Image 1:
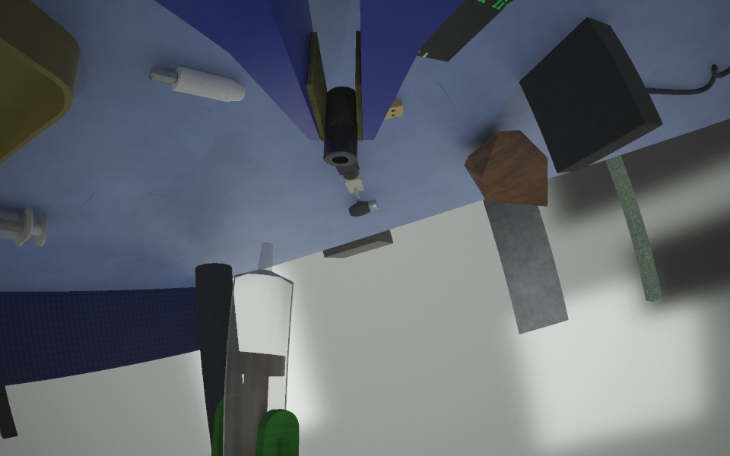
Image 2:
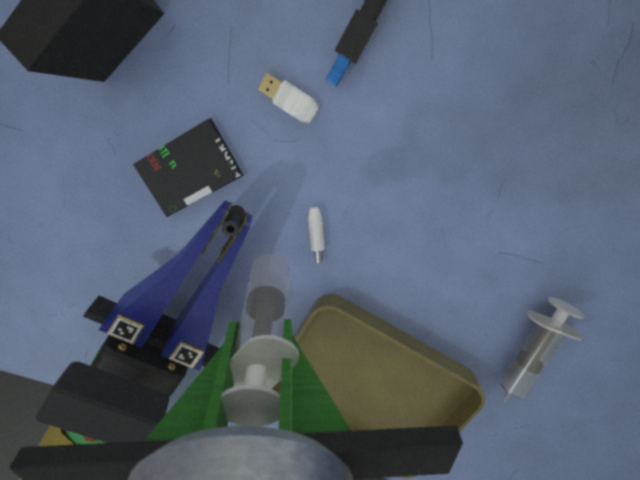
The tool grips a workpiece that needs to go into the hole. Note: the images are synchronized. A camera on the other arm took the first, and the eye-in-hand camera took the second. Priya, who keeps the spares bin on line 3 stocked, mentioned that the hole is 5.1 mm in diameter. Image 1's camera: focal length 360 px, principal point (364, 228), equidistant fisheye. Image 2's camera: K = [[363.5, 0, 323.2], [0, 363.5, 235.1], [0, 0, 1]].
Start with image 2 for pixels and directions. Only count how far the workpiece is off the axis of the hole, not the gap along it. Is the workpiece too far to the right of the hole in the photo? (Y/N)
Y
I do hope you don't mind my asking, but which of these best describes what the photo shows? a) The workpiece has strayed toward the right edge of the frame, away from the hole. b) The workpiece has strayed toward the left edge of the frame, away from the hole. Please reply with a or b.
a
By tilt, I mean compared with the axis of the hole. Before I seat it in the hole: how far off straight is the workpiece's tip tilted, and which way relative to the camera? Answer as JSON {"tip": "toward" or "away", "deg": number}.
{"tip": "toward", "deg": 5}
